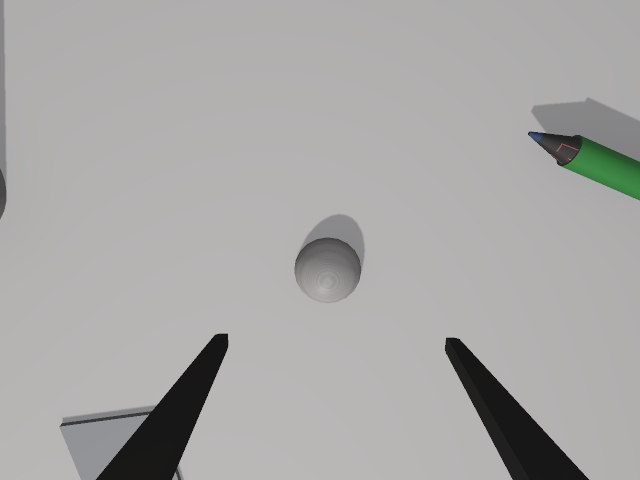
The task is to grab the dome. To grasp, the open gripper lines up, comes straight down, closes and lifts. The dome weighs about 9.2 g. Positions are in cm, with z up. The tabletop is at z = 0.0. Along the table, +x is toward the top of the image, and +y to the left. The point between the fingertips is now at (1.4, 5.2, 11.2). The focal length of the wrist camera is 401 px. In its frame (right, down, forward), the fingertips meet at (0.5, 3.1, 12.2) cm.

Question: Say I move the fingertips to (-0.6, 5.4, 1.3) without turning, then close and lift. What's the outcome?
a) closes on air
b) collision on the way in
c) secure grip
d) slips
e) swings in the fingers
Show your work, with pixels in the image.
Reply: Open fingertips: (268, 279) and (387, 281)
Their height above the table: 1.3 cm
Way in: clear.
The fingers overlap it by 0.6 cm from their tips.
They meet a corner or a slope.
That's too steep for friction to hold.
Answer: d

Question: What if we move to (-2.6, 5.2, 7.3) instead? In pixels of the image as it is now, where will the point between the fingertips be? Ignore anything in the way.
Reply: (332, 376)

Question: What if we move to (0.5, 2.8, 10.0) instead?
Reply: (405, 347)

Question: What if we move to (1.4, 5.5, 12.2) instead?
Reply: (328, 359)

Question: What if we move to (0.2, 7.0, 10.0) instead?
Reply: (282, 353)
